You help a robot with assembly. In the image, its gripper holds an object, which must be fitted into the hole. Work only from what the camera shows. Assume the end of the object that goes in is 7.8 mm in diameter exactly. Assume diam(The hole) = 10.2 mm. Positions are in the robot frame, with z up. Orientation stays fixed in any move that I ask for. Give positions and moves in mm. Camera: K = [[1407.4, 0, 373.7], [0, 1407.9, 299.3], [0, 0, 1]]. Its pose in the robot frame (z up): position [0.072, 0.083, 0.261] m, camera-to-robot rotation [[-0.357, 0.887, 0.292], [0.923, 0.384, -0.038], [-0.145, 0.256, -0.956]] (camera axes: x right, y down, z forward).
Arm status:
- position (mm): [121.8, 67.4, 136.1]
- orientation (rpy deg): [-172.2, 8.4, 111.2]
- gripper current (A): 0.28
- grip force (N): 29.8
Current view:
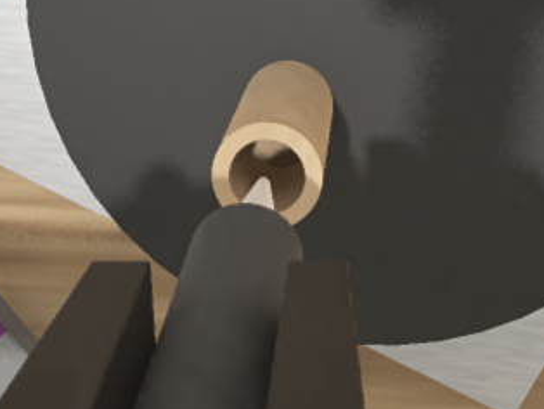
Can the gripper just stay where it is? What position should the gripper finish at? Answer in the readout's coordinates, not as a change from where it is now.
[121.8, 67.4, 136.1]
